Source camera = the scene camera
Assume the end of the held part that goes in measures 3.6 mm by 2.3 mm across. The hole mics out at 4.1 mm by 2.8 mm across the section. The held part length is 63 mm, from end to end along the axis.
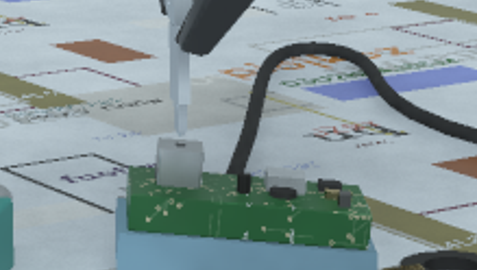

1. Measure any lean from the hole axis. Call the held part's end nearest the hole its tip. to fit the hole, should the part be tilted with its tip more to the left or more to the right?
left
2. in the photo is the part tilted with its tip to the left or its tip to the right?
right
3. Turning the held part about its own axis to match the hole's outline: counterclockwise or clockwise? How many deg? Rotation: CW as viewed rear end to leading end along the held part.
Unclear from this view: somewhere between 35.0° clockwise and 33.0° counterclockwise. A closer look or another angle would help.
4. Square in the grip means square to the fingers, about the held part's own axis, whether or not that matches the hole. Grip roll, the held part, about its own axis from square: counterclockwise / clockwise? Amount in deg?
Hard to tell from this view: somewhere between 7.0° clockwise and 61.0° counterclockwise. I'd look again from closer, or from another side.
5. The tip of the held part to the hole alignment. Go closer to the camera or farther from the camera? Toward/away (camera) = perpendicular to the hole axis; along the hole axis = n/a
Farther
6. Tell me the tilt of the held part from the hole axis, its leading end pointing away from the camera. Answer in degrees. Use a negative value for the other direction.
2.3
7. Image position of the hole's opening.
[180, 145]
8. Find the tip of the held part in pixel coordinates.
[181, 135]
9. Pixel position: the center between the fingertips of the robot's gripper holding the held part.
[181, 30]
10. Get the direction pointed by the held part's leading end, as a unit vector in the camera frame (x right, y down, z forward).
[0.00, 0.95, 0.32]
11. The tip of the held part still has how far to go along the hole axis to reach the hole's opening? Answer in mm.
11.8 mm
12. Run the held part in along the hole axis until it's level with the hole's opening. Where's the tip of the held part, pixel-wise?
[176, 183]
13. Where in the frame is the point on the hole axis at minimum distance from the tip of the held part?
[185, 100]
